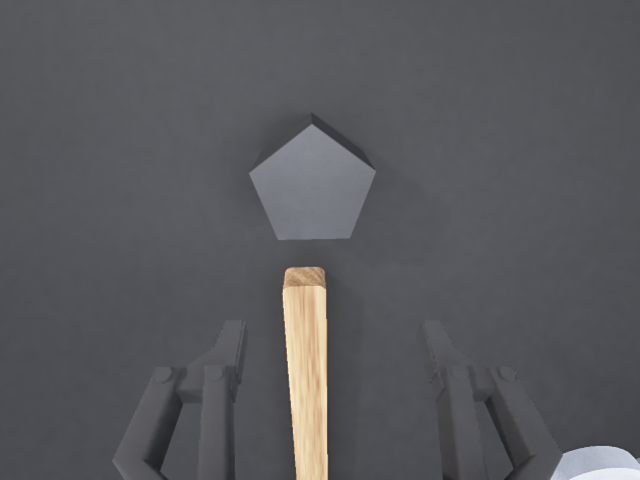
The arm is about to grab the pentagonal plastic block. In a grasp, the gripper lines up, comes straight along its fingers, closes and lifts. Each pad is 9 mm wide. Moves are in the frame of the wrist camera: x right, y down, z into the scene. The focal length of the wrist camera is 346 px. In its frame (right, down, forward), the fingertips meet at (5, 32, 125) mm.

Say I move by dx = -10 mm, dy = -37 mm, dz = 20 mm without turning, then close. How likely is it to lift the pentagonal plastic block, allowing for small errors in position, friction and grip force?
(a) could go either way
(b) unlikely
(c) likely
a

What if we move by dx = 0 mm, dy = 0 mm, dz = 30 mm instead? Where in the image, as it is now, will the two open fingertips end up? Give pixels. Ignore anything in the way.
(261, 310) and (399, 311)

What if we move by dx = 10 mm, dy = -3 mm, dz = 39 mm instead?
(285, 300) and (416, 301)

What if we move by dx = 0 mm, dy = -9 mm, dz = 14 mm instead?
(254, 296) and (408, 297)

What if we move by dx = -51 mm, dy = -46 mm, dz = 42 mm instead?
(158, 210) and (288, 212)
